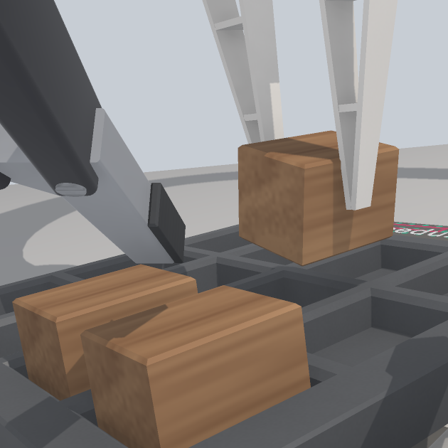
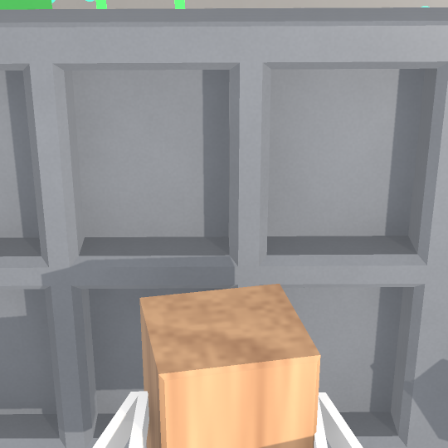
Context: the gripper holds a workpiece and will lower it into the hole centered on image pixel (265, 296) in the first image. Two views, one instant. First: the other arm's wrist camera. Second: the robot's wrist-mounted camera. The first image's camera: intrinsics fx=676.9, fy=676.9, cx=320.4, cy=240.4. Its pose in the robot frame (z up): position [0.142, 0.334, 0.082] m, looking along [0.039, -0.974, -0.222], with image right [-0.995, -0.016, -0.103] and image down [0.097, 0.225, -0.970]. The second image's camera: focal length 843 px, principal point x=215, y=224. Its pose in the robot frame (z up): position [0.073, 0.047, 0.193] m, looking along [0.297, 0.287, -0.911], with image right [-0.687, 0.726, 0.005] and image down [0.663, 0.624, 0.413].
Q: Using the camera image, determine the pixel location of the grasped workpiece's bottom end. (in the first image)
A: x=316, y=238

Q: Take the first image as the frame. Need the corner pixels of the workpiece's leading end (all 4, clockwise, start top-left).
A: x=243, y=238, x=328, y=215, x=388, y=238, x=302, y=266

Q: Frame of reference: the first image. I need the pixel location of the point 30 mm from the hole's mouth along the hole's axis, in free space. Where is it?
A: x=254, y=207

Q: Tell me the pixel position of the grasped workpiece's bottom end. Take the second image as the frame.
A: x=210, y=365

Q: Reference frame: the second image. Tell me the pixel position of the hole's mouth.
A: x=157, y=370

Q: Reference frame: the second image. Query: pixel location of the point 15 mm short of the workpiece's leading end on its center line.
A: x=224, y=405

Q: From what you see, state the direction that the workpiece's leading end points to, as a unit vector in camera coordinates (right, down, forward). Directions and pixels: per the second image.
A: [-0.20, -0.40, 0.89]

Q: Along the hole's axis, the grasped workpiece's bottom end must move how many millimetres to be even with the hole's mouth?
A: 17.9 mm

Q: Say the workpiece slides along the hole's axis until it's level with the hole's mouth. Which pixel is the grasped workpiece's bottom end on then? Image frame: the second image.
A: x=210, y=324

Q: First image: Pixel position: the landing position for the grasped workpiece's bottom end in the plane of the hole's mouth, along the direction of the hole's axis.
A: x=322, y=291

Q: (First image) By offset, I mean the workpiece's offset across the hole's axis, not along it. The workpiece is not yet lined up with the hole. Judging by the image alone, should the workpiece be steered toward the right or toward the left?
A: Toward the left

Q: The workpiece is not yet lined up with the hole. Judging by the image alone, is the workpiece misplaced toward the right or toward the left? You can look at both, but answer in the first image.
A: Toward the right

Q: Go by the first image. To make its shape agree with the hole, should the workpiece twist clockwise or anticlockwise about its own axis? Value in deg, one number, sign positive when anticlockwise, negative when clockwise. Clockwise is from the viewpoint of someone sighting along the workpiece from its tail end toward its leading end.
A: 0

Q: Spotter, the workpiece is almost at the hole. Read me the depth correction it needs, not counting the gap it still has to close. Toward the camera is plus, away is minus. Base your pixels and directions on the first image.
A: -2.0 mm

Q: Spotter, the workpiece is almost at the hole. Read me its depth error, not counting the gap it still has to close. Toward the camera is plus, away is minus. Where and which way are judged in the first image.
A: +2.0 mm

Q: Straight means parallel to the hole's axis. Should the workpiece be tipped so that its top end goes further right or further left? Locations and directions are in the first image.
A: left

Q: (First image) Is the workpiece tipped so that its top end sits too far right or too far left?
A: right

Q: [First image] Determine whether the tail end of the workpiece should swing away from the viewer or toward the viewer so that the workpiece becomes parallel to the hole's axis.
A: away

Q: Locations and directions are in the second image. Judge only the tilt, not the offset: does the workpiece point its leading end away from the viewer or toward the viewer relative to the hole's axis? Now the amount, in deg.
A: 1° away
